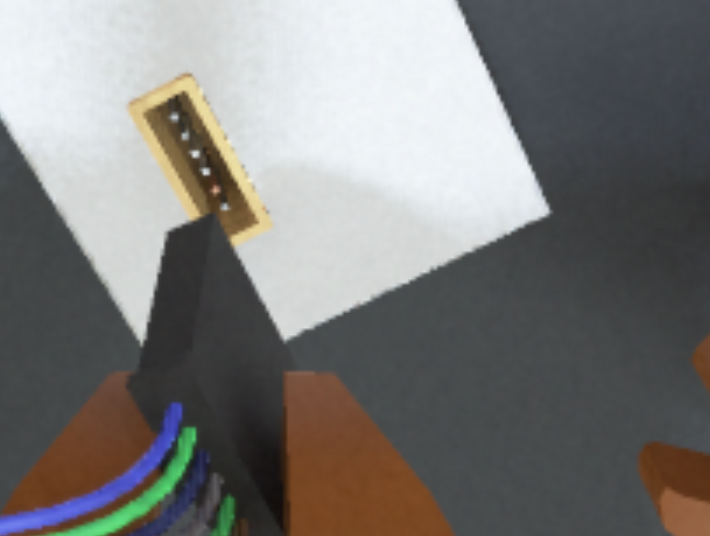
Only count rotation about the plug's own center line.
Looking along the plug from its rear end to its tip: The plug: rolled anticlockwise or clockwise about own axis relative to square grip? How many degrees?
Anticlockwise, 26°
